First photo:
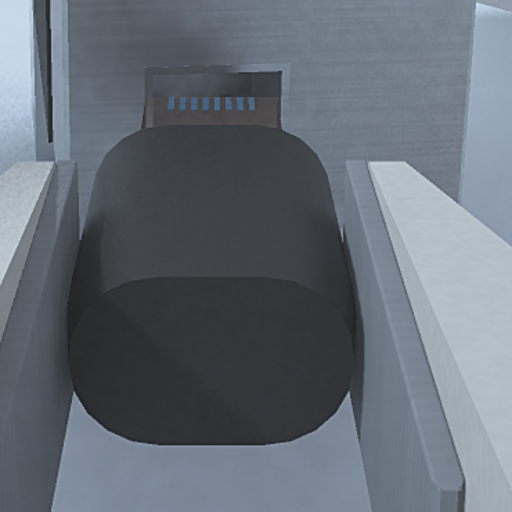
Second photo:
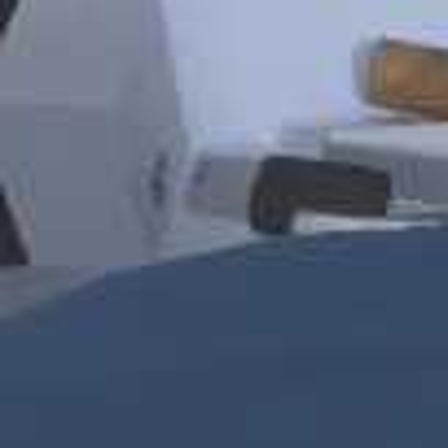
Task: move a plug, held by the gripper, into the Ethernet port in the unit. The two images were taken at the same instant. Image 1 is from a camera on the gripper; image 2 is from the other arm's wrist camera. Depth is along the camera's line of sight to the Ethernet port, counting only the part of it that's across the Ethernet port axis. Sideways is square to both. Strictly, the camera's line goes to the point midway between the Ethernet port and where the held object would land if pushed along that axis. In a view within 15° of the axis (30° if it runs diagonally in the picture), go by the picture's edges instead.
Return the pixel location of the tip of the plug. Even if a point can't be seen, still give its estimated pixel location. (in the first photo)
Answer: [211, 131]
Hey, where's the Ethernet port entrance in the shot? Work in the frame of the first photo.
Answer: [217, 109]
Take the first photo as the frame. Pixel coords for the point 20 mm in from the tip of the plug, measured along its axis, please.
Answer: [211, 221]
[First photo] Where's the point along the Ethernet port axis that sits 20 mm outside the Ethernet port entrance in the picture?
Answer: [256, 191]
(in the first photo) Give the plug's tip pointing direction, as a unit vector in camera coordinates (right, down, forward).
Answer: [0.00, -0.27, 0.96]
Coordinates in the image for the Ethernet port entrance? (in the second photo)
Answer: [158, 178]
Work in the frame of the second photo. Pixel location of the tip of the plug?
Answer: [193, 182]
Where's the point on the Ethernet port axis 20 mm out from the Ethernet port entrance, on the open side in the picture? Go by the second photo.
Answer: [249, 181]
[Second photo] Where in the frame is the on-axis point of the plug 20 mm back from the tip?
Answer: [283, 195]
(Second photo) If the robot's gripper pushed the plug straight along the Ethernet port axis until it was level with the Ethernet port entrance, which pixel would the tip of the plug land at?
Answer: [156, 181]
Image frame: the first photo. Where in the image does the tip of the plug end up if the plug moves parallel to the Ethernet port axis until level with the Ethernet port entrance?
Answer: [197, 100]
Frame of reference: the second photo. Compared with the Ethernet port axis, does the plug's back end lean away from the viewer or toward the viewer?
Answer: Toward
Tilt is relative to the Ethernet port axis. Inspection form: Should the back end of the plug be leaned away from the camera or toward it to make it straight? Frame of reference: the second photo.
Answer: The back end should be leaned 6.7° away from the camera.
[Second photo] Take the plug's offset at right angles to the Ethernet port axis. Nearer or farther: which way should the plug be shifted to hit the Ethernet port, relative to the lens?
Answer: Farther
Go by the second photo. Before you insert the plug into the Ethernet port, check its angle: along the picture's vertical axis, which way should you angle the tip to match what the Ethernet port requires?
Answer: Down
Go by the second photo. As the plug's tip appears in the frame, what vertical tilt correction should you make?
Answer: Tip tilted down
